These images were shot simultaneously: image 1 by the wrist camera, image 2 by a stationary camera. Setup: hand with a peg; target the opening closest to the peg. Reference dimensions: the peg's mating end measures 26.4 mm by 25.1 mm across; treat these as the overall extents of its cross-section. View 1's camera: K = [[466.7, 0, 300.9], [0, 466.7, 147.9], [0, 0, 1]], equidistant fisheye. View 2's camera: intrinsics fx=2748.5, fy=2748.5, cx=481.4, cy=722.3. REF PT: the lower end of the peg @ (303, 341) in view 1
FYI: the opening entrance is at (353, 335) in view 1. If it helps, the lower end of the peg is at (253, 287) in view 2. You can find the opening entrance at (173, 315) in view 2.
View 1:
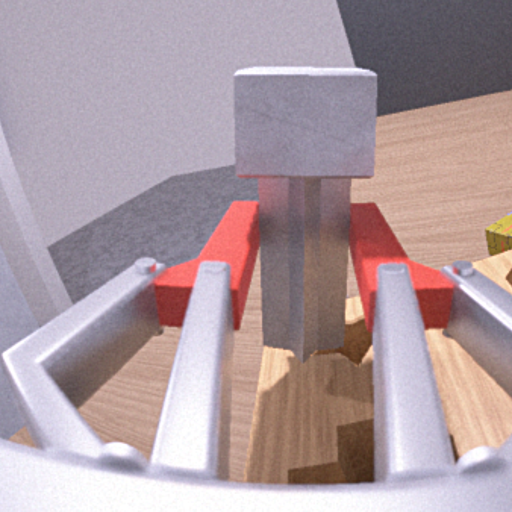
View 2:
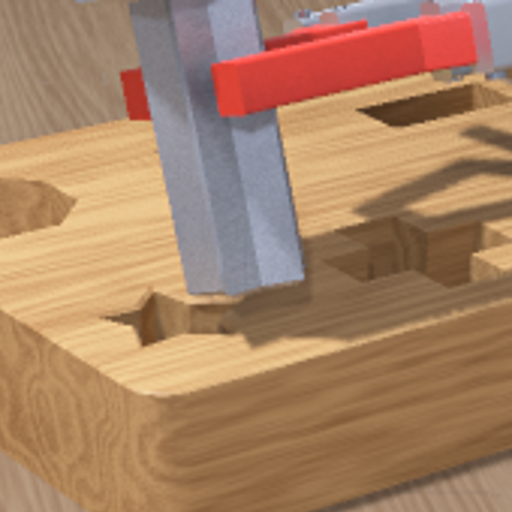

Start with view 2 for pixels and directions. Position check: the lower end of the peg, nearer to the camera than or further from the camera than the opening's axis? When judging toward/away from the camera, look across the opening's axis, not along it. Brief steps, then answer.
View 2: tip at (253, 287), opening at (173, 315)
View 1: tip at (303, 341), opening at (353, 335)
Let g be the gap along the axis, d the offset away from view 2's camera, and s the offset to the right in view 2
s ≈ 17.1 mm
In view 2 it looks 5.4 mm out along the axis: 0.93 g + 0.38 d - 0.01 s = 5.4
In view 1 it looks -16.8 mm across the axis (right is positive): 0.79 d - 0.61 s = -16.8
Solving: g = 9.3 mm, d = -8.1 mm
So: nearer
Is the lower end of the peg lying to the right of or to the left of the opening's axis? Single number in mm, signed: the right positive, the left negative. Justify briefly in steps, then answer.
Tip at (253, 287), opening at (173, 315)
Gap along the axis ≈ 9.2 mm
Pushed straight in, it lands at (254, 328)
Its miss has a component of 81.1 px to the right
Scale that way ≈ 4.74 px/mm
Offset = 81.1 / 4.74 = 17.1 mm
So: +17.1
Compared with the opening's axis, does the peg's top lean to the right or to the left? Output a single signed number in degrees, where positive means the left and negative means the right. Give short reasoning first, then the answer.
Tip at (253, 287)
50 mm back along its center line: (205, 45)
If it were straight, that would be at (248, 52)
The difference has a component of 41.4 px to the left
At about 4.97 px/mm, that's 41.4 / 4.97 = 8.3 mm
Its top leans asin(8.3 / 50) = 10° that way, so its tip points to the right
So: +10
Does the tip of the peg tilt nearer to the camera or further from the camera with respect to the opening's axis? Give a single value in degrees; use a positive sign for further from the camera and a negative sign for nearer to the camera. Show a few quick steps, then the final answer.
If it were straight, the peg would be seen about 68° from end-on
It's seen about 82° from end-on
Its top leans 82 - 68 = 14° further from the camera, so its tip points nearer to the camera
So: -14
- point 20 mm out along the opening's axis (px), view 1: (340, 290)
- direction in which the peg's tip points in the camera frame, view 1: [-0.01, 0.98, 0.19]
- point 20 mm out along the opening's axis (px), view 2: (169, 226)
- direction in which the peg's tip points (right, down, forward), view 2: [0.17, 0.94, 0.31]
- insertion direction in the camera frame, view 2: [-0.02, 0.86, 0.51]
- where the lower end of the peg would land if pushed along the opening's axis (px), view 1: (310, 362)
